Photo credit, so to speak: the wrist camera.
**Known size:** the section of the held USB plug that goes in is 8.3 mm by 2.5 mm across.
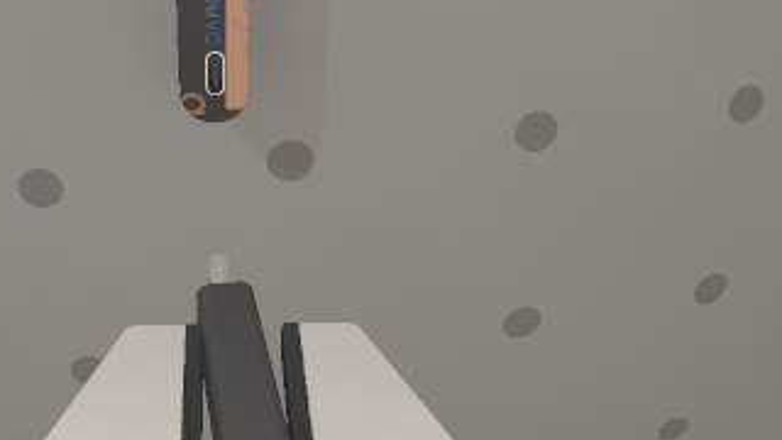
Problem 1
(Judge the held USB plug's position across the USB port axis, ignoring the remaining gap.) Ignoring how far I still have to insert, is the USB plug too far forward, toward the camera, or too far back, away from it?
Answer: It's too far forward.
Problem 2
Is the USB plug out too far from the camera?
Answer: No
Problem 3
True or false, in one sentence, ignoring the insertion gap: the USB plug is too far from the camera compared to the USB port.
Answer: False, it is not too far from the camera.
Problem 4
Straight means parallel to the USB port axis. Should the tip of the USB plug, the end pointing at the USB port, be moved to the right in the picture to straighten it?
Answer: Yes
